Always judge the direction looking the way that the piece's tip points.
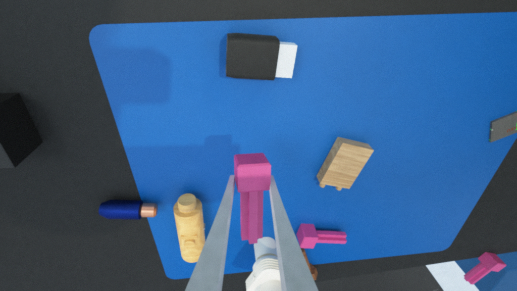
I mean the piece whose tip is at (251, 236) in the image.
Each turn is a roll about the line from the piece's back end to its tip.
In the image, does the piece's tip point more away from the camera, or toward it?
away
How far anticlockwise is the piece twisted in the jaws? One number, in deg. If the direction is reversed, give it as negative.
10
